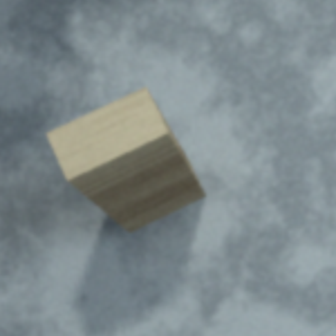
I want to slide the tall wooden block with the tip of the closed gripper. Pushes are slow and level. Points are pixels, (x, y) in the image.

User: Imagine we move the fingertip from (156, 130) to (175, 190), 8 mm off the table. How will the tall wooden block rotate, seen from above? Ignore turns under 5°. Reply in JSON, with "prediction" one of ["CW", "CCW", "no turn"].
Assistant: {"prediction": "CW"}
